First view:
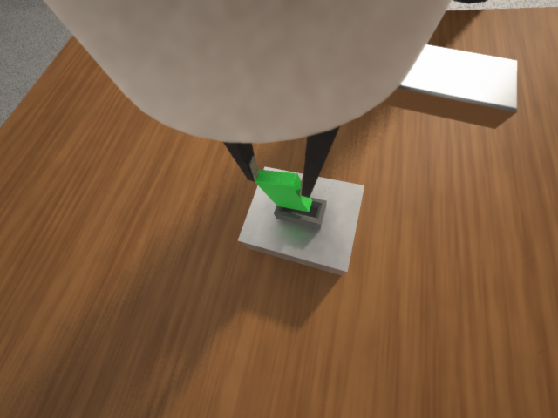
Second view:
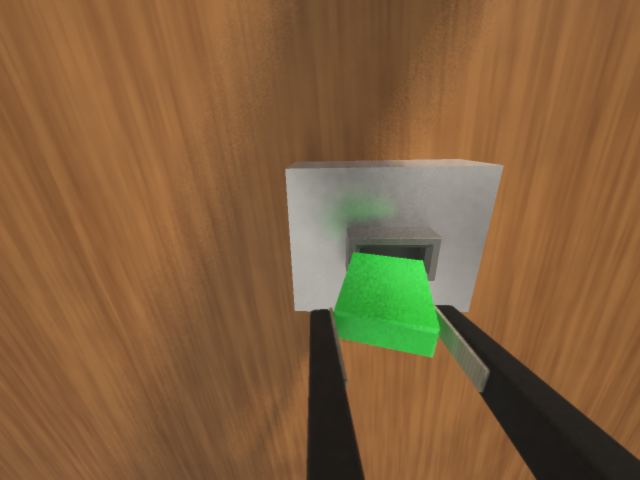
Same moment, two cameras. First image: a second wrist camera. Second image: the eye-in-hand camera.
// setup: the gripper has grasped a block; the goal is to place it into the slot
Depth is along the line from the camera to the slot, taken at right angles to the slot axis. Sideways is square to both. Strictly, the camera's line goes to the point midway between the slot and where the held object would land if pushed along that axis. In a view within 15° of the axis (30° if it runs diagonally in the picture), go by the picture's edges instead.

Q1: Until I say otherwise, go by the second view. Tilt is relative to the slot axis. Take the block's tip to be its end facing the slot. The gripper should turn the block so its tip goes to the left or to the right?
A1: So the tip goes to the left.
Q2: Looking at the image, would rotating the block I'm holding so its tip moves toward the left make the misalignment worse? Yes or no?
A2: No
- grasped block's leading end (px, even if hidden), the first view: (294, 203)
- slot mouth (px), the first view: (300, 207)
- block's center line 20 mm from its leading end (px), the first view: (285, 191)
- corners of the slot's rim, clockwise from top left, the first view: (285, 197), (319, 205), (315, 217), (281, 209)
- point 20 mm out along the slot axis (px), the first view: (298, 196)
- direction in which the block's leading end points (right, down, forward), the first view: [0.36, 0.39, 0.85]
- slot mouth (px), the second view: (393, 260)
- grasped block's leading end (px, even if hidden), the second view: (385, 265)
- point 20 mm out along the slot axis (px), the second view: (407, 287)
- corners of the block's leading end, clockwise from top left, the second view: (355, 253), (420, 261), (416, 278), (354, 269)
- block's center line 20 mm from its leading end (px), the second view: (384, 294)
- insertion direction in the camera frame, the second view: [0.03, -0.37, 0.93]
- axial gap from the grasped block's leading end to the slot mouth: 4 mm
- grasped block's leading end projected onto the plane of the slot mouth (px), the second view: (383, 260)
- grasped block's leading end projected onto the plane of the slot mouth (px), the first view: (295, 205)
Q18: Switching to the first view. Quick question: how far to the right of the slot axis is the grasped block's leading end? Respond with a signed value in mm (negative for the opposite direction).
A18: -4
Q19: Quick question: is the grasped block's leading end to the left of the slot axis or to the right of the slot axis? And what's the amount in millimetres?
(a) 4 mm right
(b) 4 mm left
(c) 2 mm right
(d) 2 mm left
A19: b
